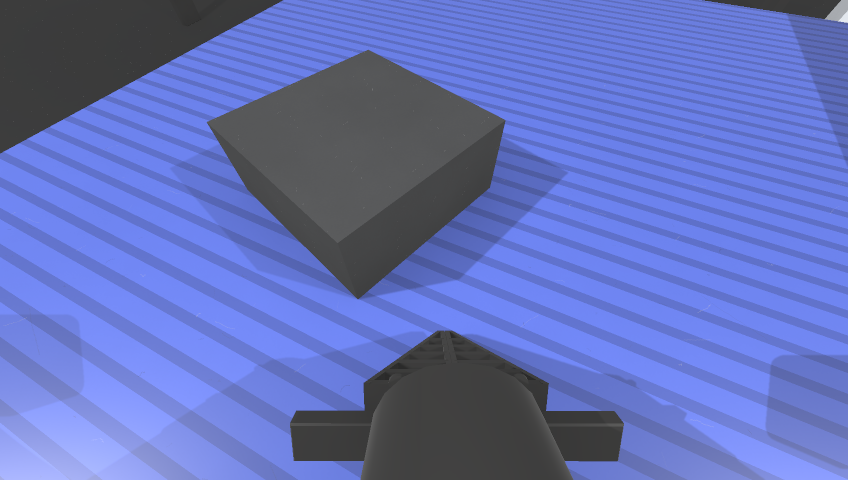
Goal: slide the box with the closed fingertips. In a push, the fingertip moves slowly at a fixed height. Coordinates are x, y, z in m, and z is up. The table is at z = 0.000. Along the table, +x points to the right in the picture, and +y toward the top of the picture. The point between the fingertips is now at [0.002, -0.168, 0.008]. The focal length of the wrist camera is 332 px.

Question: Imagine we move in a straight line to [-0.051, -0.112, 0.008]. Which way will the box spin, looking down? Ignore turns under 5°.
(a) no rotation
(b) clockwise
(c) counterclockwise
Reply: b

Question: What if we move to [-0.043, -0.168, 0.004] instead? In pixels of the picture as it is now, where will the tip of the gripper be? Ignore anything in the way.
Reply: [347, 344]

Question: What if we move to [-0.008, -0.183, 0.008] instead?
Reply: [420, 376]

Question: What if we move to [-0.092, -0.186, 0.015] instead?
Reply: [216, 379]

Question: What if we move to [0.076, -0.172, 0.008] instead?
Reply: [607, 351]

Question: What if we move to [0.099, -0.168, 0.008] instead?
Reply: [655, 341]

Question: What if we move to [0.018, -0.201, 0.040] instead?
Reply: [502, 408]
